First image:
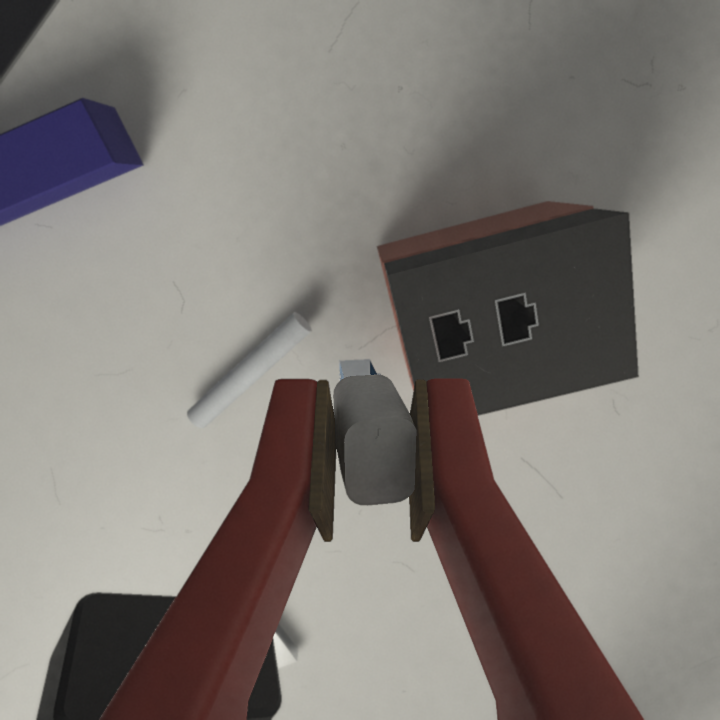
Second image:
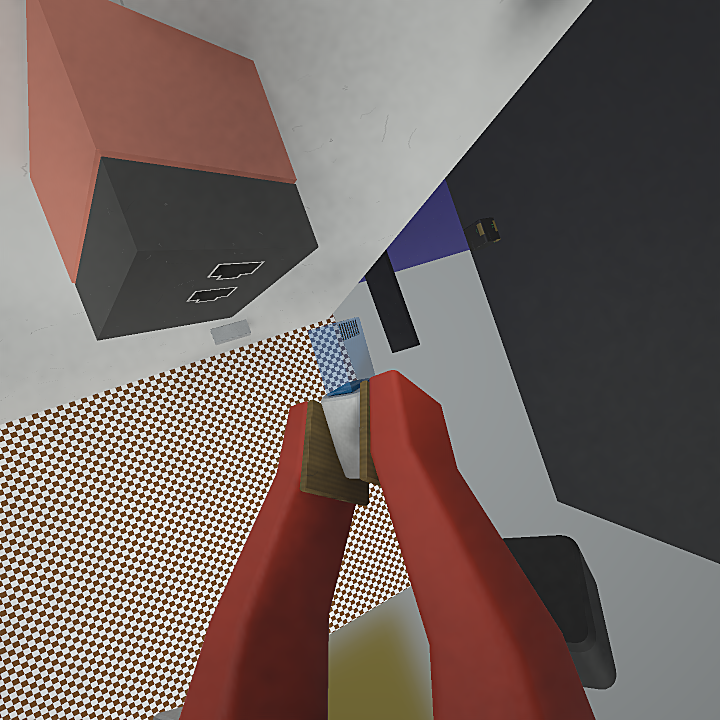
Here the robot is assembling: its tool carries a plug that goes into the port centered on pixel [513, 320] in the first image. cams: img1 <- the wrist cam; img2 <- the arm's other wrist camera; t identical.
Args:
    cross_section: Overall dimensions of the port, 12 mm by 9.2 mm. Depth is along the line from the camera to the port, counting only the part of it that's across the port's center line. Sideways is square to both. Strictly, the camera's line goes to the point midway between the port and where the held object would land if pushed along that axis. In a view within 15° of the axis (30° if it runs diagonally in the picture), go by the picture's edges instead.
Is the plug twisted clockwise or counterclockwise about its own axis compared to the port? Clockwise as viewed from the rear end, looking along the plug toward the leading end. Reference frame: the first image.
clockwise

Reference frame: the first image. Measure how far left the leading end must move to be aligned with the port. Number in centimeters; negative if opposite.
-4.04

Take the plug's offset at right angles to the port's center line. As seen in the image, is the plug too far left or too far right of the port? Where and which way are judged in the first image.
Too far left
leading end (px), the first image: (354,384)
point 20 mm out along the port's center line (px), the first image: (541,344)
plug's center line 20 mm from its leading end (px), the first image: (368,423)
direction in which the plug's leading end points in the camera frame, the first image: [-0.15, -0.29, 0.94]
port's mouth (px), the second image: (212,293)
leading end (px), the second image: (334,323)
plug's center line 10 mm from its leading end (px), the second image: (346,366)
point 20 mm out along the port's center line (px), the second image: (236,356)
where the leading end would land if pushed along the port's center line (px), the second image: (296,220)
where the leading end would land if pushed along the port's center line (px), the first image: (354,348)

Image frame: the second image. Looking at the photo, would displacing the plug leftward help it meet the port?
Yes

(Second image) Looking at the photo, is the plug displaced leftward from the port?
No
